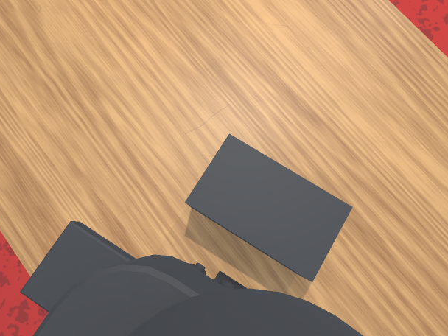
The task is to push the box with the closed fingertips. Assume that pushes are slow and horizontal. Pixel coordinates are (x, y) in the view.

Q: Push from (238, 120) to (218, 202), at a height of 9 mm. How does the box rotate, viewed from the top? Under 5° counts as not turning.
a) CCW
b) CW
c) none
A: a
